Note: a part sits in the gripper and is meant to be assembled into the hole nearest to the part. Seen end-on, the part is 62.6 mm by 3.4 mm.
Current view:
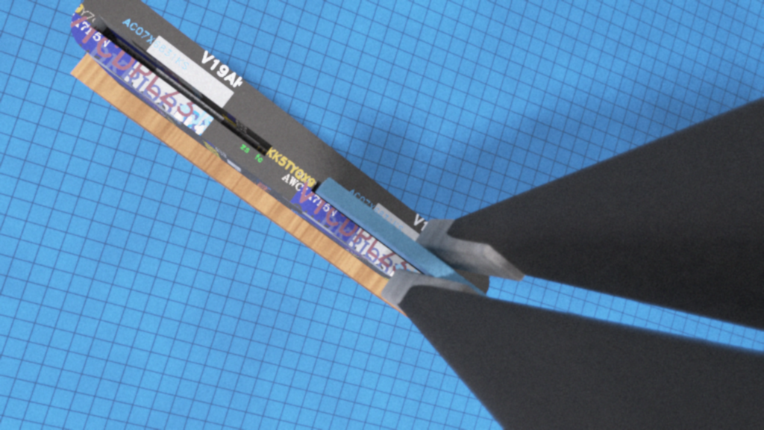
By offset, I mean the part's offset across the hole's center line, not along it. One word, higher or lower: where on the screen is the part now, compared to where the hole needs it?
lower
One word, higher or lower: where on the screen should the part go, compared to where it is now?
higher
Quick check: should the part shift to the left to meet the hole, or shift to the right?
It should shift to the right.
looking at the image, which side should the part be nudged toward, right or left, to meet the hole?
right
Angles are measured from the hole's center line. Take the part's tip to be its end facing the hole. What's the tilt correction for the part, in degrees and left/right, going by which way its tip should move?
6° left
